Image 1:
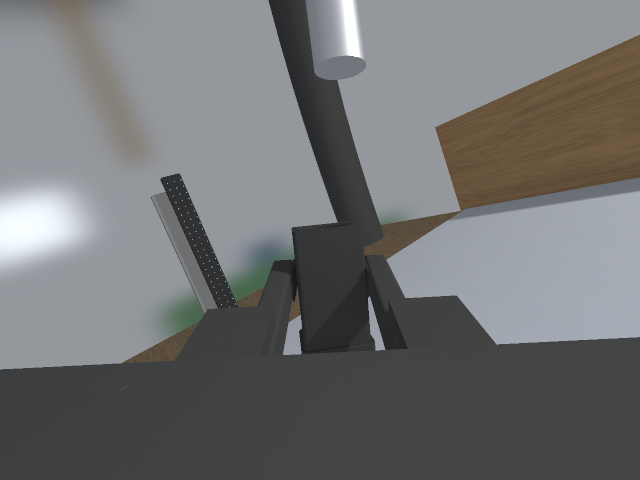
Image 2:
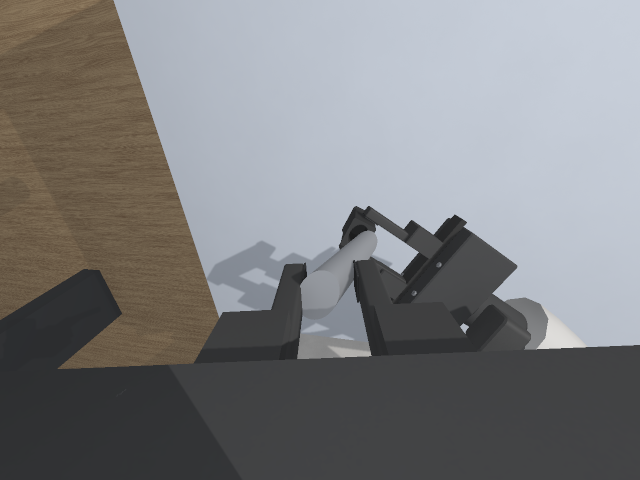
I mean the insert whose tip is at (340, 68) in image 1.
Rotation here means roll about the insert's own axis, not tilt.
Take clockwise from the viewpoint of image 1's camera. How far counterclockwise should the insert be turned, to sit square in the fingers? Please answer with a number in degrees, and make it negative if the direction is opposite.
-33
